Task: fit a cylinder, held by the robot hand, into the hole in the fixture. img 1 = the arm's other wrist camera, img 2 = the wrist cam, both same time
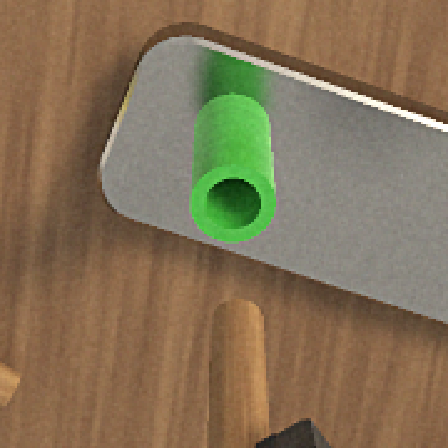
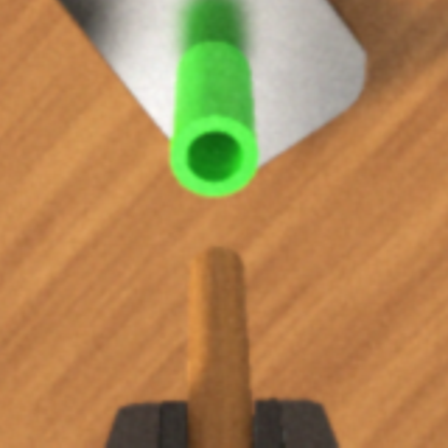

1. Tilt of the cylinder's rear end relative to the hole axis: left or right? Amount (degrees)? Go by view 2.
0.0°
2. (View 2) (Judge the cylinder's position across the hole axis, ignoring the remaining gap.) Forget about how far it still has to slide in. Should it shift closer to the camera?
No
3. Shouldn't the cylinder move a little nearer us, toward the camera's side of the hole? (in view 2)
No
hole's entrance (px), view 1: (233, 203)
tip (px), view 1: (237, 322)
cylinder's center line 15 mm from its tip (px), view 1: (238, 423)
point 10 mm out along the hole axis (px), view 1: (233, 249)
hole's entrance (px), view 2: (214, 156)
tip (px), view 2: (217, 270)
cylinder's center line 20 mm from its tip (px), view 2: (220, 417)
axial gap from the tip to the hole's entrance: 22.8 mm
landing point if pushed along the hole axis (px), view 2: (215, 151)
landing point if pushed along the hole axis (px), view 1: (235, 208)
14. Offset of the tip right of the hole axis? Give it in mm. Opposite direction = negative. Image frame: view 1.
0.3
